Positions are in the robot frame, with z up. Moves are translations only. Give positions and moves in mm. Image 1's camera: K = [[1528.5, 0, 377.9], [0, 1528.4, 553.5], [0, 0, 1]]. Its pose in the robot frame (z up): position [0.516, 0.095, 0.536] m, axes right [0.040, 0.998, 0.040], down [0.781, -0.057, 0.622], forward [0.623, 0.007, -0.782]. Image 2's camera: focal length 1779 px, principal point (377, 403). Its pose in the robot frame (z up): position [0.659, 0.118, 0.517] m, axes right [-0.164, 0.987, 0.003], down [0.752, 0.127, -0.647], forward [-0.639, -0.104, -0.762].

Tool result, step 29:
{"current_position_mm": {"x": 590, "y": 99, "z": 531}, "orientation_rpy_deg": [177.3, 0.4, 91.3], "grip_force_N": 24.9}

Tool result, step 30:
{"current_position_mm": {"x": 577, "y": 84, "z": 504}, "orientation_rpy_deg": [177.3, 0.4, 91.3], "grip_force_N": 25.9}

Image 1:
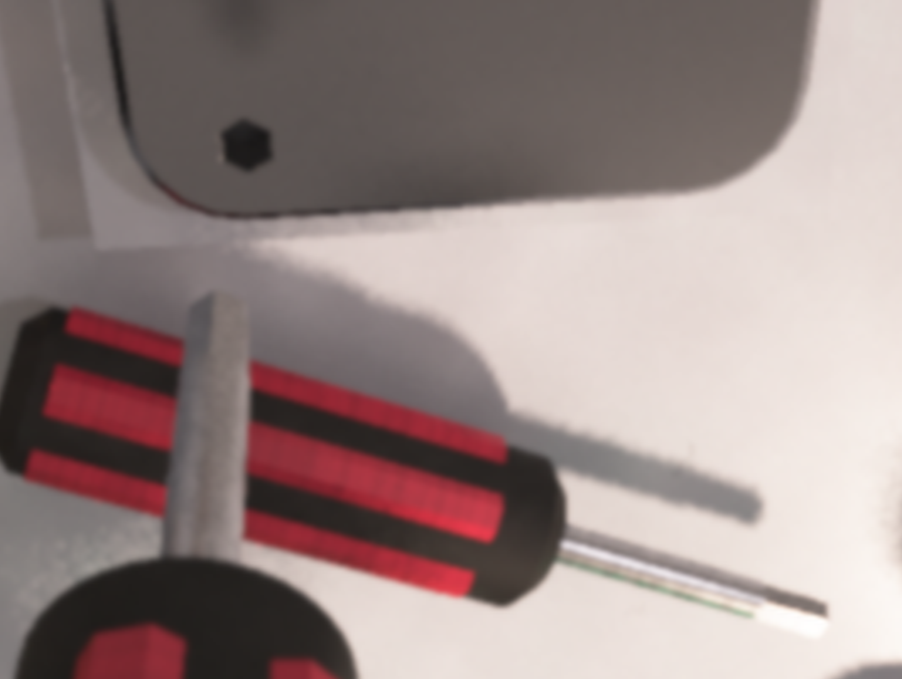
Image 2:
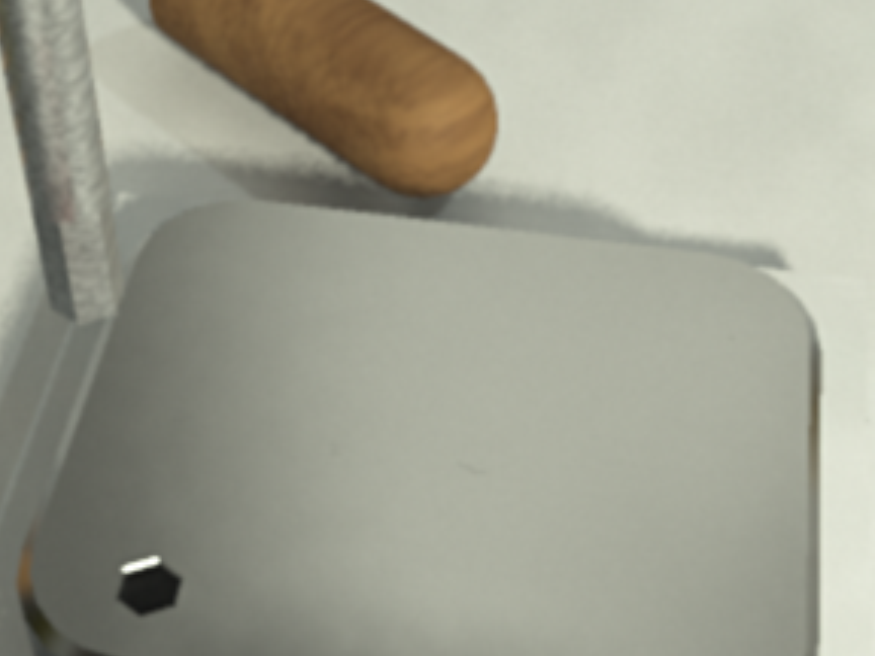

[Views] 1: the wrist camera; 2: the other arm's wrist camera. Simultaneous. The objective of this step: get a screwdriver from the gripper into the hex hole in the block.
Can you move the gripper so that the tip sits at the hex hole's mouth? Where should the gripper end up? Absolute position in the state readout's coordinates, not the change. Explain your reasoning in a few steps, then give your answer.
Now at {"x": 577, "y": 84, "z": 504}
Move by {"x": 0, "y": 1, "z": -34}
x: 577 + 0 = 577
y: 84 + 1 = 85
z: 504 - 34 = 470
So: {"x": 577, "y": 85, "z": 470}

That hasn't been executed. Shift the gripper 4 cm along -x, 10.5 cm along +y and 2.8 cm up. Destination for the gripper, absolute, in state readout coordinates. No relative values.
{"x": 537, "y": 189, "z": 532}

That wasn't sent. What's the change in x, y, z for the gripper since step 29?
{"x": -13, "y": -15, "z": -27}
